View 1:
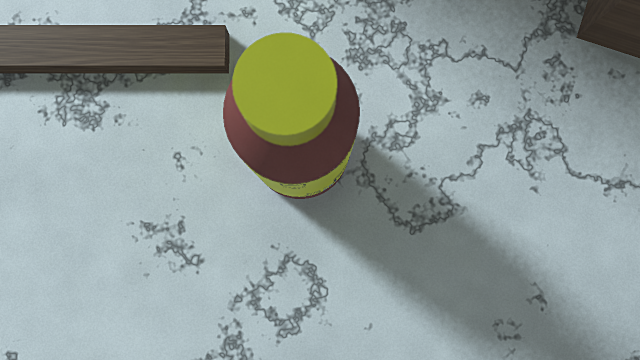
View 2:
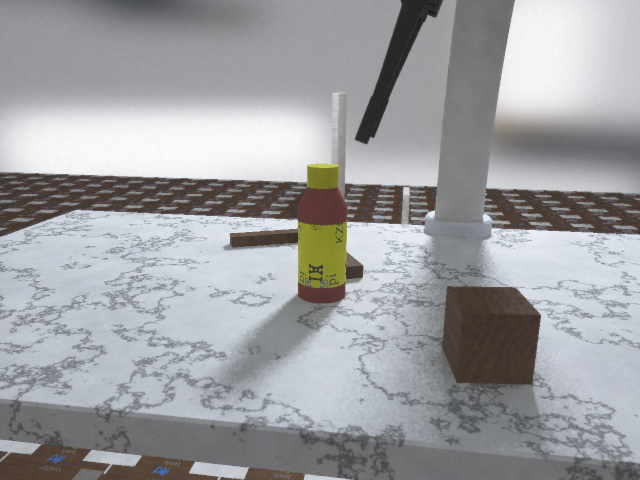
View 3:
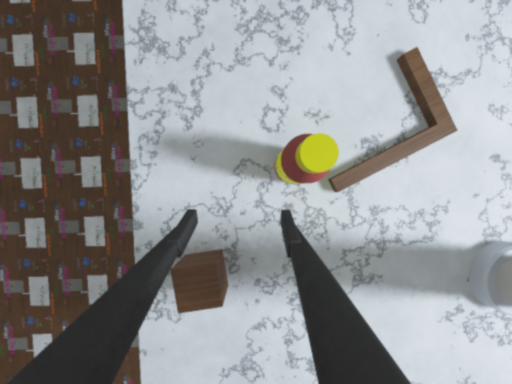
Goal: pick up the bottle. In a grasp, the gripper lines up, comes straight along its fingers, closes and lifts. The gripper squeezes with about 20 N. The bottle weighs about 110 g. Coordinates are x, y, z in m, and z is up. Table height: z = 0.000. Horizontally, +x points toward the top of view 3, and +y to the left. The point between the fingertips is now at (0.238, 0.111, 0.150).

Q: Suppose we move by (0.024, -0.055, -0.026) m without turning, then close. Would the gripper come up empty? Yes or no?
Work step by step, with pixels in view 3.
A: Open fingertips: (284, 176) and (353, 176)
Their height above the table: 0.124 m
Way in: clear.
Between the pads: nothing. They close 0.004 m short of it.
Answer: Yes
